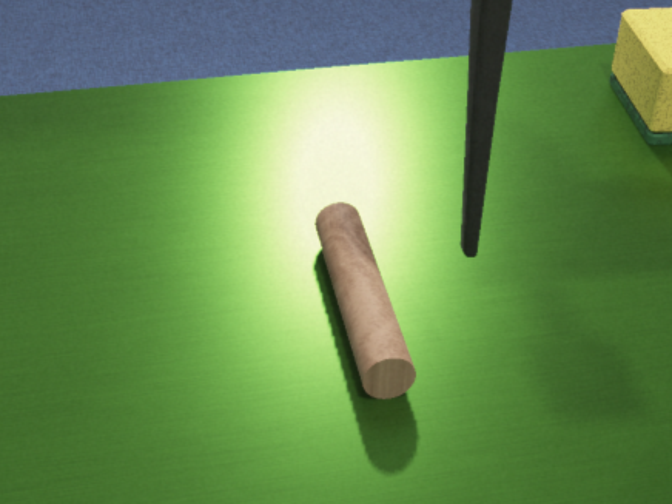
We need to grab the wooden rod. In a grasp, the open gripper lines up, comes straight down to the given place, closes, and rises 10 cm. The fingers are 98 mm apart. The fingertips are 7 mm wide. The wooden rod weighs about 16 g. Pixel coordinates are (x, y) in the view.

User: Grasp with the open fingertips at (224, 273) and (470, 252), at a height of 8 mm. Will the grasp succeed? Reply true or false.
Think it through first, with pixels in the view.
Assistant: Way in: clear.
The fingers overlap it by 11 mm from their tips.
Width at the pads: 18 mm
Once gripped, the pads press on it head-on.
Weight: about 16 g
Center of mass: (361, 293), 22 mm horizontally from the middle of where it's gripped
The pads can hold that.
Answer: true
